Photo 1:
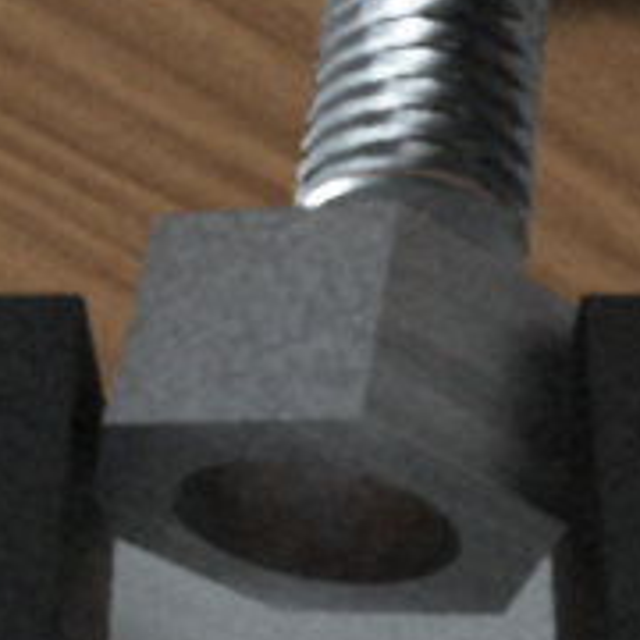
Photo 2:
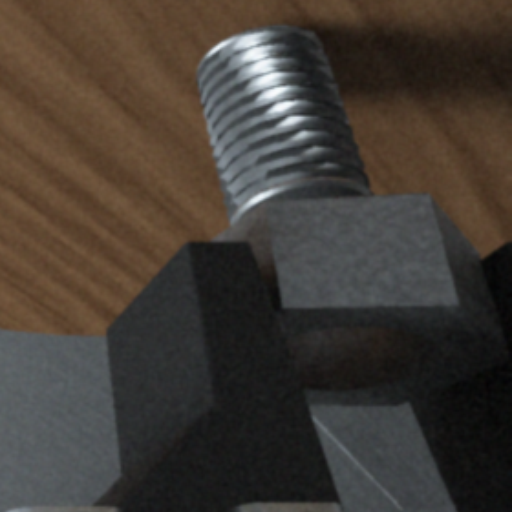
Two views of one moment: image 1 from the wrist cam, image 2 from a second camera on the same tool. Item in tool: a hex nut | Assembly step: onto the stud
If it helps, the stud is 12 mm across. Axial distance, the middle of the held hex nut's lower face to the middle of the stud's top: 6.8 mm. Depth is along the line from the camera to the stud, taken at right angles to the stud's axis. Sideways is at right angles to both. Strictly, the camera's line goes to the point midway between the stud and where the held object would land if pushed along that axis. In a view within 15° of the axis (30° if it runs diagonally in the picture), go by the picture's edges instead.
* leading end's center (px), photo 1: (352, 319)
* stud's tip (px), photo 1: (407, 248)
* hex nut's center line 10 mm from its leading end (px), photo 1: (316, 521)
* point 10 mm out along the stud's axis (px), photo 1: (386, 428)
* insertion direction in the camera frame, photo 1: [0.12, -0.84, 0.54]
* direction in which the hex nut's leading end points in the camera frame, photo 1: [0.16, -0.85, 0.49]
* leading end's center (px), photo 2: (322, 255)
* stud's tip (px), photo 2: (302, 218)
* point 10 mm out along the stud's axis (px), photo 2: (328, 310)
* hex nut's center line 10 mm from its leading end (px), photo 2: (342, 358)
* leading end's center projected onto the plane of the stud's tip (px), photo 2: (303, 192)
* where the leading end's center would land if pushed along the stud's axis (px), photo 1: (369, 197)
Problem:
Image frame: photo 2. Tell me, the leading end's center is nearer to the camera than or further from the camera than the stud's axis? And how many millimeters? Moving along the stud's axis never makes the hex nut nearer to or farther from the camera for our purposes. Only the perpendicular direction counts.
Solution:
4.4 mm nearer
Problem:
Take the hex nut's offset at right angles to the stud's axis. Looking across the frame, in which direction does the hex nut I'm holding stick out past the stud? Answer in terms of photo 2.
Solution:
To the right.
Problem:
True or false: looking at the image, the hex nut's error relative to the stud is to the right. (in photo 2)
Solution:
True
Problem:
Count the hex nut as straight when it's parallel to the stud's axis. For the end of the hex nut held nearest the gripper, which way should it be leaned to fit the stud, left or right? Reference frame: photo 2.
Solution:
right
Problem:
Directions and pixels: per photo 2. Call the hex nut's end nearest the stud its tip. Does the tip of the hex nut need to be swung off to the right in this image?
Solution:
No.
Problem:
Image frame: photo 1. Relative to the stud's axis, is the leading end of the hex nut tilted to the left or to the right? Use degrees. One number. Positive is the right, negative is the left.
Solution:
2.5
